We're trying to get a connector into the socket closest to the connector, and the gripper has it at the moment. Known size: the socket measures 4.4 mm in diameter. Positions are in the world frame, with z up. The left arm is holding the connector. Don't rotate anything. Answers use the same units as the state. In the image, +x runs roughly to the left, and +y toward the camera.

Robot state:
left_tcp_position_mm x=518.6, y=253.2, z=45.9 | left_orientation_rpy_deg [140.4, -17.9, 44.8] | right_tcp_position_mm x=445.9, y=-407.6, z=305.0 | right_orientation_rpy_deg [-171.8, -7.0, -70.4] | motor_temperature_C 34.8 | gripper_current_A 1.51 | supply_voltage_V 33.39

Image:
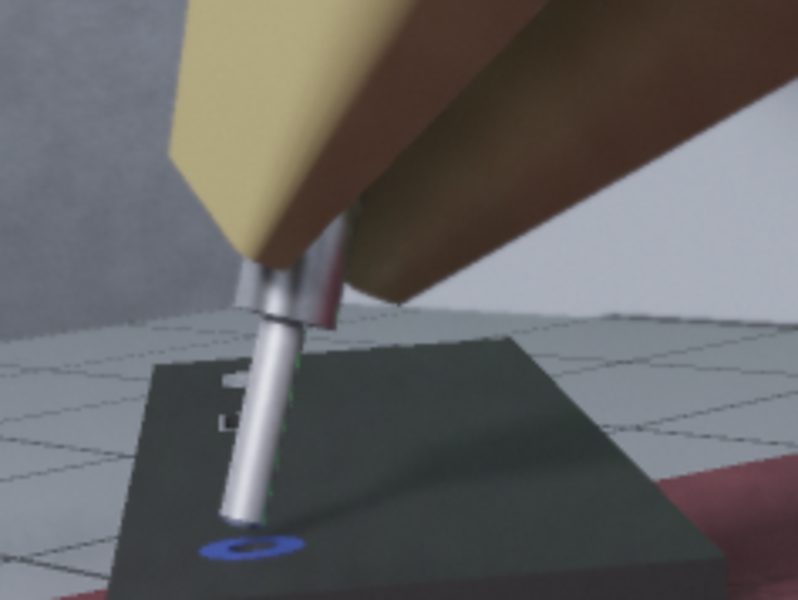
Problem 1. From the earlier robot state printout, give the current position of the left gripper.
x=518.6, y=253.2, z=45.9
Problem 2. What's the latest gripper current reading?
1.51 A
